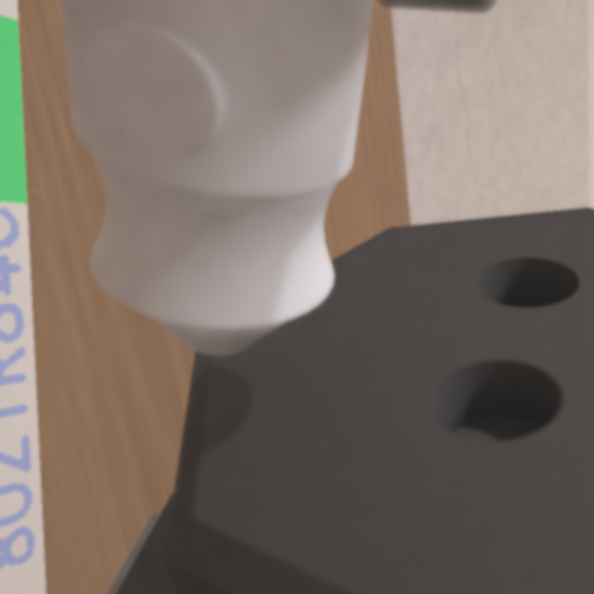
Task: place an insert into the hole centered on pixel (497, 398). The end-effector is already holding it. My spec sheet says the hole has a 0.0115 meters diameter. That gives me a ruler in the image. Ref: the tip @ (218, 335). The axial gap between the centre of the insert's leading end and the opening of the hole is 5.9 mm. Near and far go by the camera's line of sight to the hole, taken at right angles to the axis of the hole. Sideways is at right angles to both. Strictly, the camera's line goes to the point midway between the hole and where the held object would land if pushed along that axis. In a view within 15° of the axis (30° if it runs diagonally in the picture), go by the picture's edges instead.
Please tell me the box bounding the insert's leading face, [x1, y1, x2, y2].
[182, 317, 252, 355]
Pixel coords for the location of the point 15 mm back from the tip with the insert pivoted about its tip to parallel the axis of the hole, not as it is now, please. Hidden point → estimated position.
(164, 154)
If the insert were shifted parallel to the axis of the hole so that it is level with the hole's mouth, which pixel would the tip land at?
(235, 393)
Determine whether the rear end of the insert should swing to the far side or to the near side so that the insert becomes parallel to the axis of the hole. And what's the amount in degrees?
6 degrees to the far side
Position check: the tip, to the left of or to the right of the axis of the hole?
Left
